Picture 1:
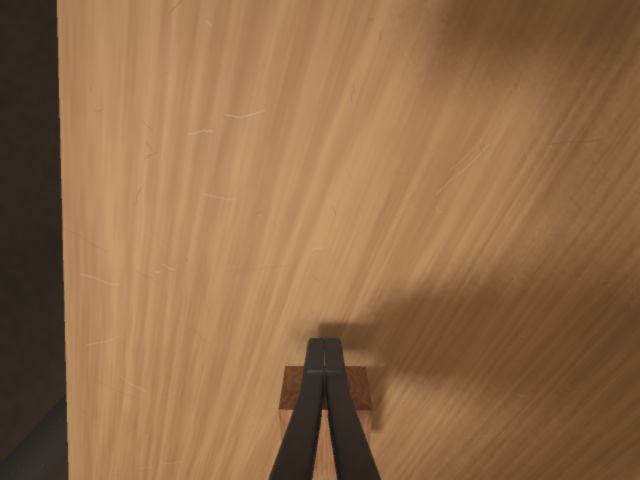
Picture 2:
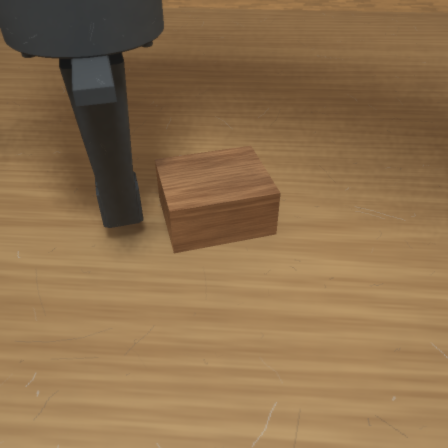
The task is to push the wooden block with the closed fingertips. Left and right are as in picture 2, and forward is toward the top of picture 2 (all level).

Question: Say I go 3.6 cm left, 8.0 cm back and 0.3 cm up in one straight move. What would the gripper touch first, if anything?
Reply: Nothing
